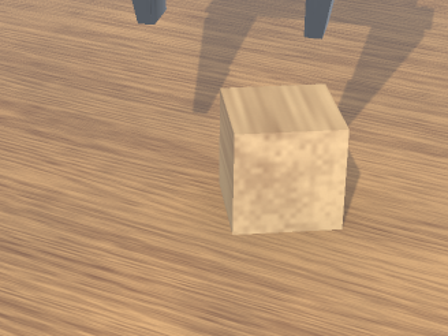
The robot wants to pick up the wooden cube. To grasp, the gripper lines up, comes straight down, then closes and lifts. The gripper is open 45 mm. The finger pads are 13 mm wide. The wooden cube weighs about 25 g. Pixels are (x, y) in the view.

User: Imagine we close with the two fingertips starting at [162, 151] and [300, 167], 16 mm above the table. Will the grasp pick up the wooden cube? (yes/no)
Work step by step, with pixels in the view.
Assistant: Way in: a finger hits the wooden cube at [300, 123].
Answer: no
